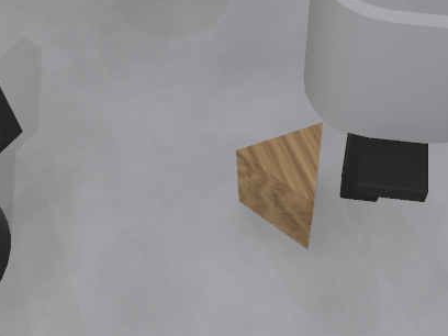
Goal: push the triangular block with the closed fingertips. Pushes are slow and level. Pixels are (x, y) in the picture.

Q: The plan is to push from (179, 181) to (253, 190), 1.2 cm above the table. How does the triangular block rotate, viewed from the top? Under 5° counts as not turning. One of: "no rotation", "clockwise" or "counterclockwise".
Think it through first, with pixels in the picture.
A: In the picture, it goes mostly right.
The center of mass is at (289, 184). Projected to the push's height, it's at (288, 194).
The push's line passes through the center of mass.
Pushing right, through the center of mass, slides it with almost no turn.
Answer: no rotation
